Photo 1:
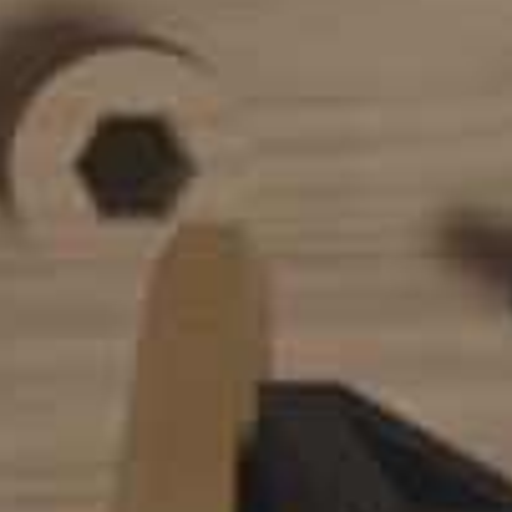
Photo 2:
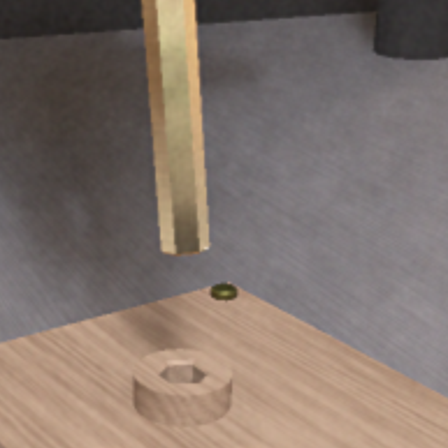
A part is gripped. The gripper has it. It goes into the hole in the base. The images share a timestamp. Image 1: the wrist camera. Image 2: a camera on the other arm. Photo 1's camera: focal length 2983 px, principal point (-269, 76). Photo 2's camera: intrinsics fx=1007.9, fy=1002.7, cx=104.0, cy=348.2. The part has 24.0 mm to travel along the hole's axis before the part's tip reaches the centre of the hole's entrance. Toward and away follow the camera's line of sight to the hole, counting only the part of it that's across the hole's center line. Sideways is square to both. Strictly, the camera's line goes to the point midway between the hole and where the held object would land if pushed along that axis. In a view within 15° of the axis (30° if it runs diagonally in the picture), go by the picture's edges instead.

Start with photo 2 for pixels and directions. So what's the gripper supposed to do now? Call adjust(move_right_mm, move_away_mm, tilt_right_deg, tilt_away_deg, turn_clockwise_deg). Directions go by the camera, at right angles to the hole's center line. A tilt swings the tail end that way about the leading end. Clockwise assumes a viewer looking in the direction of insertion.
adjust(0.0, 2.7, 5, -9, 0)
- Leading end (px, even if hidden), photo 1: (212, 272)
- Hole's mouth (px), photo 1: (131, 167)
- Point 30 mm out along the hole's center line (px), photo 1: (194, 272)
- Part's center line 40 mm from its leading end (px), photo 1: (196, 455)
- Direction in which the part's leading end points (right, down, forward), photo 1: [0.18, -0.18, 0.97]
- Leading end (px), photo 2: (185, 251)
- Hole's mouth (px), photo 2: (182, 371)
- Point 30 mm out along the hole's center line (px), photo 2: (186, 211)
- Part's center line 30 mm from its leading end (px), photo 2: (172, 64)
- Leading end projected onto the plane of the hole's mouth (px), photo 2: (182, 378)
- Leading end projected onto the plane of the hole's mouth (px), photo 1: (160, 188)

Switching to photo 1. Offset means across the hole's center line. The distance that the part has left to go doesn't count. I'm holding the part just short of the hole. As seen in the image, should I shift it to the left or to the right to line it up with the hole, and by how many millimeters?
To the left, 1 mm

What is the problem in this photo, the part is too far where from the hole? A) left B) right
B
